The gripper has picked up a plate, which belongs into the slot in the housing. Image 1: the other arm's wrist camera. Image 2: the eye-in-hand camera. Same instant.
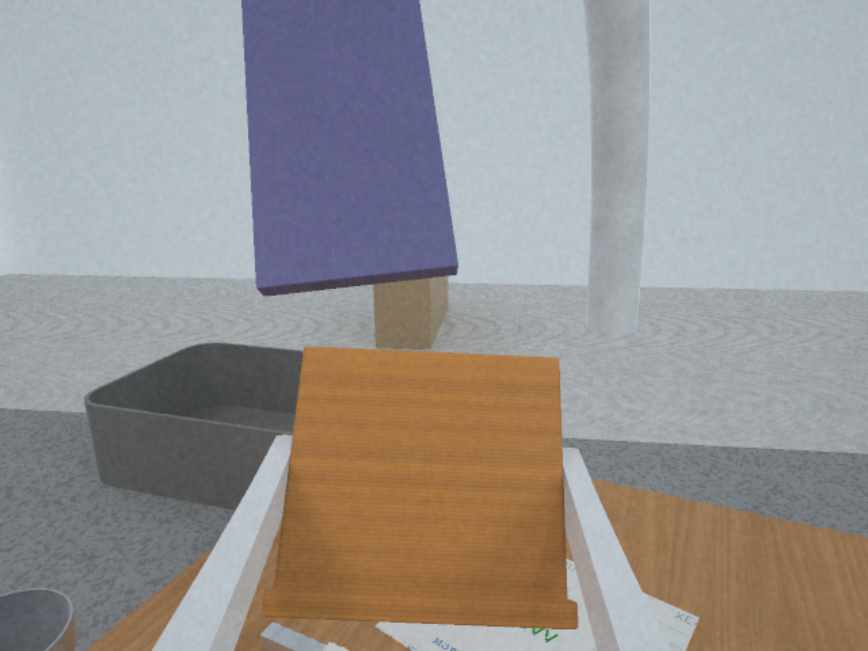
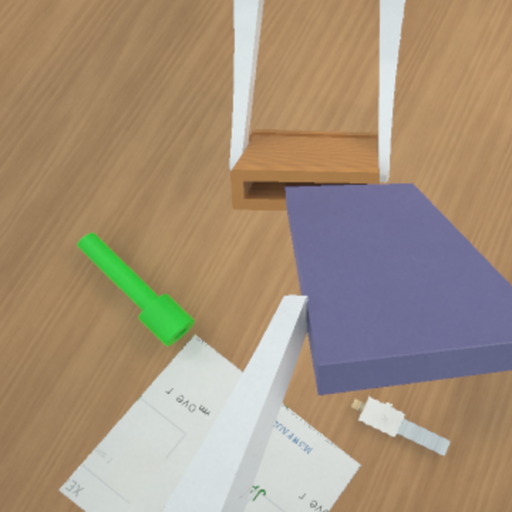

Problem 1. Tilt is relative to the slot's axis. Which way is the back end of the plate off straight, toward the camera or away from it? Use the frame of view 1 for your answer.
Toward the camera, by 5°.
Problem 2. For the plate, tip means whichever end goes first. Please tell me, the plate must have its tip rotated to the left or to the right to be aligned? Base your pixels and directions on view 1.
To the left.
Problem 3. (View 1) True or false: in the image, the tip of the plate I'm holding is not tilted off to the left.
True
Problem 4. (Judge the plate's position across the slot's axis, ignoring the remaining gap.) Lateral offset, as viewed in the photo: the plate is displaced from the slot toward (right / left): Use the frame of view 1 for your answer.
Left
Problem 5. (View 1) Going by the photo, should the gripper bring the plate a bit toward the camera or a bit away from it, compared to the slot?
A bit away from the camera, 4.0 mm.
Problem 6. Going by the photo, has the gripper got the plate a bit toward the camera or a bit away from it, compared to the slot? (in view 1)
A bit toward the camera, 4.0 mm.
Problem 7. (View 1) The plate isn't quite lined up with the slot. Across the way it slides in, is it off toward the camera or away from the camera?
toward
